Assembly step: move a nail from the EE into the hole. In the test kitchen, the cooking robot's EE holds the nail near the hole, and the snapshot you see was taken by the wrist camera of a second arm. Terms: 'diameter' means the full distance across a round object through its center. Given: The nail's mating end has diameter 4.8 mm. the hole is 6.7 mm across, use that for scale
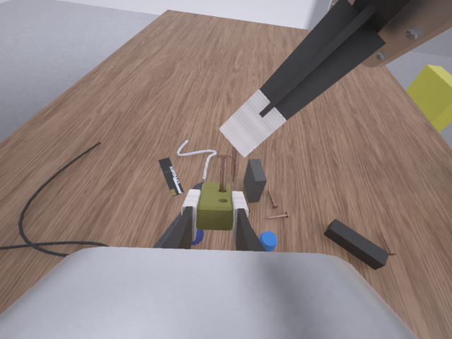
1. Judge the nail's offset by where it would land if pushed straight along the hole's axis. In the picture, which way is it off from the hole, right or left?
right
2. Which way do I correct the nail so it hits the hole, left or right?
left
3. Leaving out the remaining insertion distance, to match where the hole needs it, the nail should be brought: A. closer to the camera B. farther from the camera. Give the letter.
A
